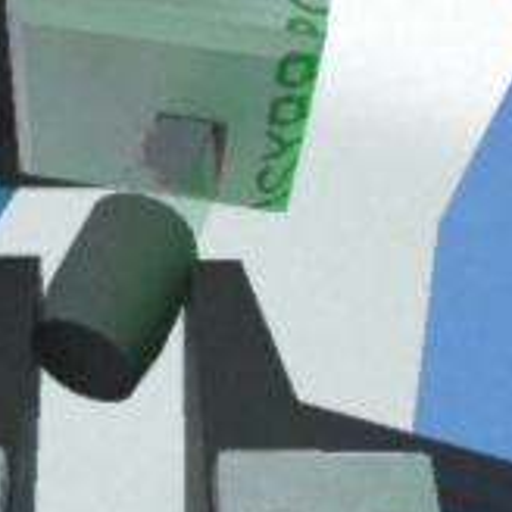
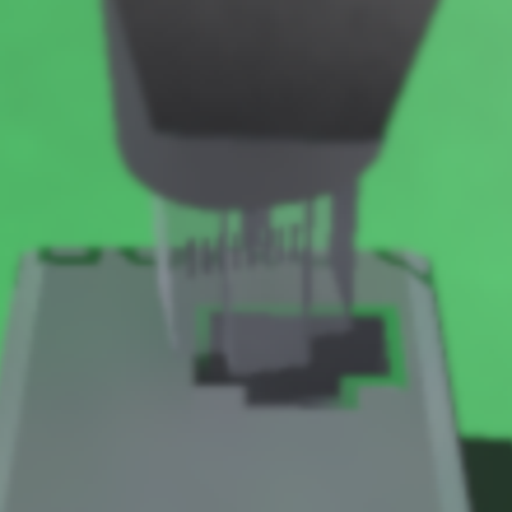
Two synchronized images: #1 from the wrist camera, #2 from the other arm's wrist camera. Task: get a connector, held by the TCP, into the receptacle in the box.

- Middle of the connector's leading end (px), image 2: [253, 309]
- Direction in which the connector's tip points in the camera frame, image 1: [0.37, -0.72, 0.59]
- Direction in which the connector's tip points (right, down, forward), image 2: [0.02, 0.59, 0.81]
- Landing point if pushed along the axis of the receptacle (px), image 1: [193, 140]
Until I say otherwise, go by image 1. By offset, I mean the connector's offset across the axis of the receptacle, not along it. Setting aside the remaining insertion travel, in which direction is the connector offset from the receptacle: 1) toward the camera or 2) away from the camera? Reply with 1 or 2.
1
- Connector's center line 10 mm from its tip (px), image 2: [252, 198]
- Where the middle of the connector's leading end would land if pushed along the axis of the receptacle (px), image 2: [252, 339]
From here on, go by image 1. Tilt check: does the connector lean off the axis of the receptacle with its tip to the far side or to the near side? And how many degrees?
Far side, 1°
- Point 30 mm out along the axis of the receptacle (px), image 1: [148, 352]
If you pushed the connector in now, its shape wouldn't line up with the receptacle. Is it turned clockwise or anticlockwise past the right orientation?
It's turned anticlockwise past it.
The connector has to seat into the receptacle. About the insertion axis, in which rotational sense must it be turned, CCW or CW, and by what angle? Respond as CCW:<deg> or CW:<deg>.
CW:11
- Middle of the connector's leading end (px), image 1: [191, 154]
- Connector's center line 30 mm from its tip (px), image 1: [95, 338]
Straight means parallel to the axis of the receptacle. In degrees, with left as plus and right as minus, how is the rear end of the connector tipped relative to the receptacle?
+12°
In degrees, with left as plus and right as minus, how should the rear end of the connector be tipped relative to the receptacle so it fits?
-12°
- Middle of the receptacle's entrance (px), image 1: [188, 157]
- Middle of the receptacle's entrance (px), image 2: [298, 344]
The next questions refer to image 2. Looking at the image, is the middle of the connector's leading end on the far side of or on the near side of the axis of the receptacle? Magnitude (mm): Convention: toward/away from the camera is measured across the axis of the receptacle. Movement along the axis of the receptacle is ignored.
Far side, 0.4 mm
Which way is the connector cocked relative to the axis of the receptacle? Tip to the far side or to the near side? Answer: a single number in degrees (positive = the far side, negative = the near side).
12
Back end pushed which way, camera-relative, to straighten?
Away from the camera.
